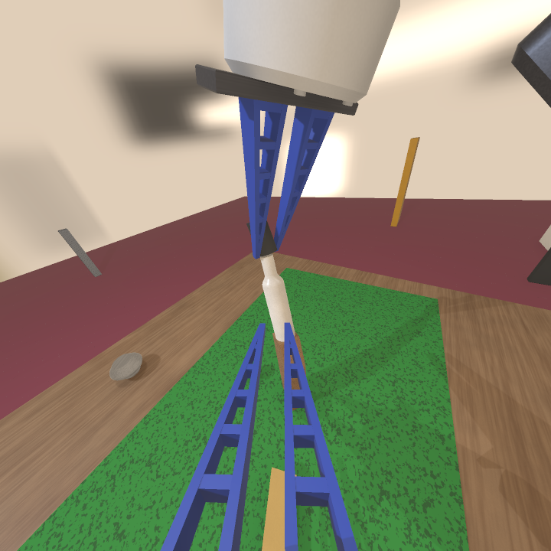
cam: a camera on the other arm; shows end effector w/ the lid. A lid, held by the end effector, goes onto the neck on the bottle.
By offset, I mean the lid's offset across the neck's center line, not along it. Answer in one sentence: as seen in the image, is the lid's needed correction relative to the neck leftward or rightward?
Its needed correction is leftward.
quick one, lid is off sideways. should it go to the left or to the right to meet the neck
to the left
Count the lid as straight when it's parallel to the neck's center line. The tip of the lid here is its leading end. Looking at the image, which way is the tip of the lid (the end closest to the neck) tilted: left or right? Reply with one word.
right
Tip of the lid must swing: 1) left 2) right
1
